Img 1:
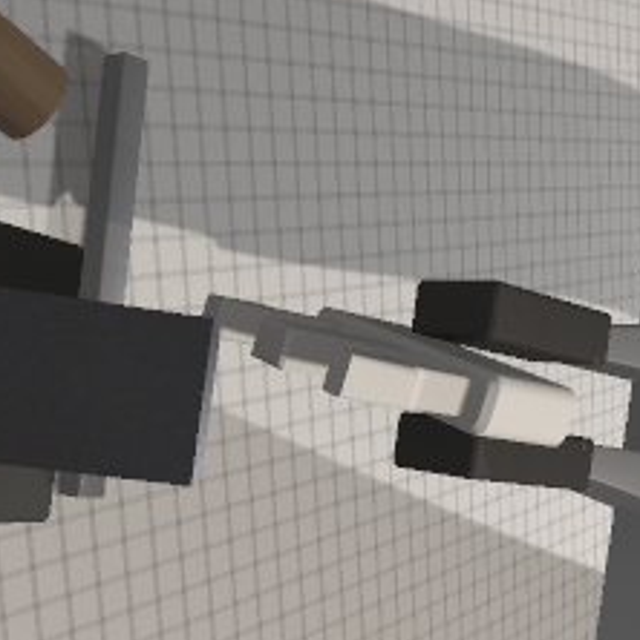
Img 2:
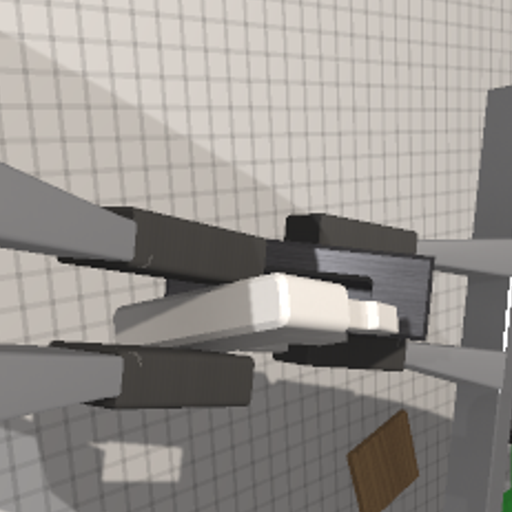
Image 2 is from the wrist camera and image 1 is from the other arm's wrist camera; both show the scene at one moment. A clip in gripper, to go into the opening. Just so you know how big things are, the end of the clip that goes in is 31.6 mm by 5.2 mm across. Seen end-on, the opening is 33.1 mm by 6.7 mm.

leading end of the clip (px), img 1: (269, 341)
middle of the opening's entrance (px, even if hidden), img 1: (189, 399)
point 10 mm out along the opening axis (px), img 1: (266, 410)
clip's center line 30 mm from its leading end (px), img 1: (434, 374)
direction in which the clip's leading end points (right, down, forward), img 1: [-0.72, -0.10, -0.69]
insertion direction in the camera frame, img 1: [-0.97, -0.13, -0.20]
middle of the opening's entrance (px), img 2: (289, 284)
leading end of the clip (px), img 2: (333, 330)
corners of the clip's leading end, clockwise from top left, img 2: (273, 327), (396, 305), (398, 333), (275, 353)
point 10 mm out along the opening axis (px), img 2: (285, 282)
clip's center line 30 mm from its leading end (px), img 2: (231, 319)
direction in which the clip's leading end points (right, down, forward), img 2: [0.48, 0.03, 0.88]
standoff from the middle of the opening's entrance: 7.7 mm
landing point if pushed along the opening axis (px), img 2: (334, 330)
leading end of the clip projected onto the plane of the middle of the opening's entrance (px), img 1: (205, 332)
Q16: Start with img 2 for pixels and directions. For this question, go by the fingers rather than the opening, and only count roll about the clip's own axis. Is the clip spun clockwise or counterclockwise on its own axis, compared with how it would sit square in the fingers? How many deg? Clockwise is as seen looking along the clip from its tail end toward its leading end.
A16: counterclockwise, 13 degrees
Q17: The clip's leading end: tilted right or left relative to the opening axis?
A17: right
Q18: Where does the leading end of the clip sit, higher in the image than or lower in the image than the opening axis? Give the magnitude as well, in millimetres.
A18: lower, 9.1 mm
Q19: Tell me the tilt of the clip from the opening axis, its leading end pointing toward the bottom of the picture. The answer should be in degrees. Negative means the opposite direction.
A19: 4
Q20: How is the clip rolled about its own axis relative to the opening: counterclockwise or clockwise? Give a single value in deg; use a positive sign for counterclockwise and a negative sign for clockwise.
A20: 13
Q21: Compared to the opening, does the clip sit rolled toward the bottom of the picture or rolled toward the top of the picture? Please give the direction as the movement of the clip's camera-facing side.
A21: up
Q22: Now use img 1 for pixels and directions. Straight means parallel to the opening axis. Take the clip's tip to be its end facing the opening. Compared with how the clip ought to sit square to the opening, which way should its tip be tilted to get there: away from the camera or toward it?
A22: Away from the camera
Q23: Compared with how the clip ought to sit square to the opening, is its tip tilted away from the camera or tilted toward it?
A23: Toward it
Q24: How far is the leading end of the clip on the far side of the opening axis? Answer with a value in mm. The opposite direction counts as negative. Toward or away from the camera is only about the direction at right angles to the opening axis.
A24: -9.6
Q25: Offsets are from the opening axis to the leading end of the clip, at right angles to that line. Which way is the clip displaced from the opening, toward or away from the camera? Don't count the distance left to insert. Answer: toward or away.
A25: toward
